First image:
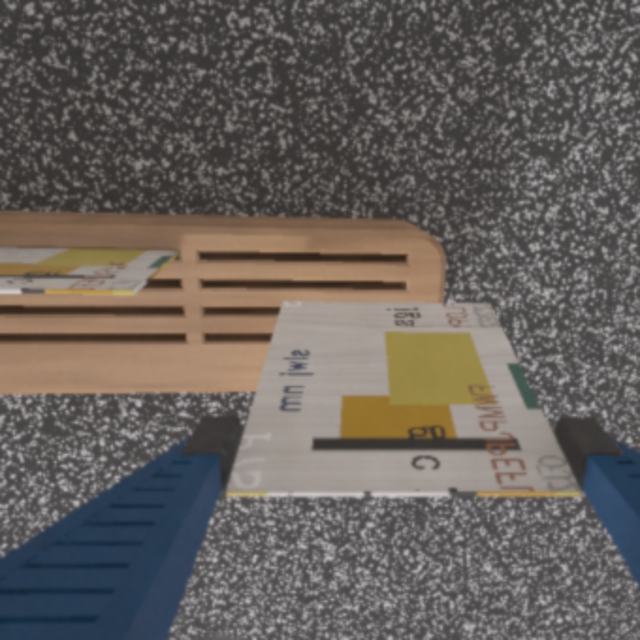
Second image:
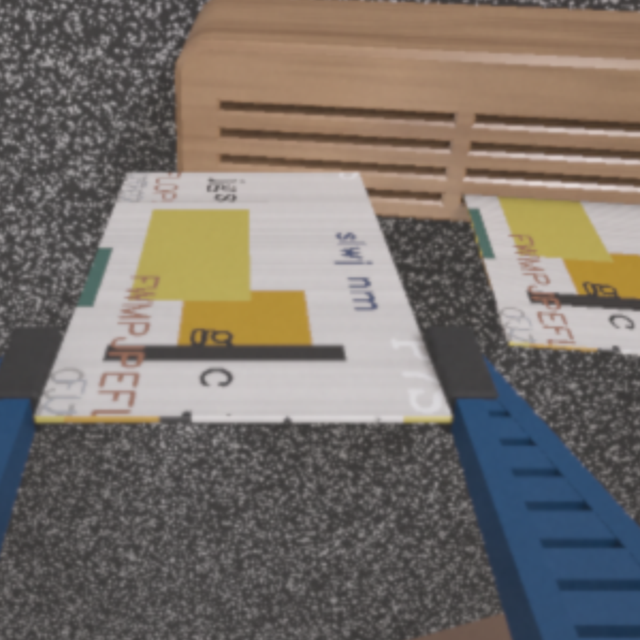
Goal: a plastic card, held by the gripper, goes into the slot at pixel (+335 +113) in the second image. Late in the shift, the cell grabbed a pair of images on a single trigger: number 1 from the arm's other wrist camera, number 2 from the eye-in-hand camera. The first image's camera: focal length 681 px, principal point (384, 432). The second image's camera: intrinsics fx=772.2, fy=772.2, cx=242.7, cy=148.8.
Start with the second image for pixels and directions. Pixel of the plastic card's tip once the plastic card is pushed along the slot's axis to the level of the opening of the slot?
(247, 152)
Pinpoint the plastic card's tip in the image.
(243, 173)
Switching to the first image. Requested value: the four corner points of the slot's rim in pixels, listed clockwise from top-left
(204, 333), (404, 333), (404, 341), (204, 342)
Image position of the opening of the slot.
(306, 337)
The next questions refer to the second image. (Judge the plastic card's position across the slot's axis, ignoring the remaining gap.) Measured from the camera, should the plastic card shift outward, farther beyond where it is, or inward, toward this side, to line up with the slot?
Inward
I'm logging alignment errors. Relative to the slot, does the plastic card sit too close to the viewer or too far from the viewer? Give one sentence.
It sits too far from the viewer.
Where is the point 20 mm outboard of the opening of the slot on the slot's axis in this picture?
(336, 152)
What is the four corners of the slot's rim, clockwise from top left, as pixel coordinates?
(219, 102), (455, 114), (453, 123), (219, 111)
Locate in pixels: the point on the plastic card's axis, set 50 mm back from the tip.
(243, 280)
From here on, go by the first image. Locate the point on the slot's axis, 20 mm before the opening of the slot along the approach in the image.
(307, 357)
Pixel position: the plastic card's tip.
(386, 303)
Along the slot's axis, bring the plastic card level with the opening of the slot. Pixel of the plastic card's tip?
(381, 295)
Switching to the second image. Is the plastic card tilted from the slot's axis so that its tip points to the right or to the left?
left
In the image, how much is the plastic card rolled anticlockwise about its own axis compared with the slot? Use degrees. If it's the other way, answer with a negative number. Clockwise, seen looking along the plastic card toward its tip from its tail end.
1.3
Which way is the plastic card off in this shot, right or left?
It's off to the left.
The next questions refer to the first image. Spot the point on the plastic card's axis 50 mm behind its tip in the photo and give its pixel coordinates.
(395, 389)
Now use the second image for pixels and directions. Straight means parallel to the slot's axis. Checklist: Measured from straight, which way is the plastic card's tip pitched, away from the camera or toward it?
The tip is pitched 8.3° away from the camera.
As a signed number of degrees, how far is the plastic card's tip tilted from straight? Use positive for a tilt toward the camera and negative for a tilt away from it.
-8.3°
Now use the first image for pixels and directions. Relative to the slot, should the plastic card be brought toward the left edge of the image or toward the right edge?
It should be brought toward the left edge.
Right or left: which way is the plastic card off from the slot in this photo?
It's off to the right.
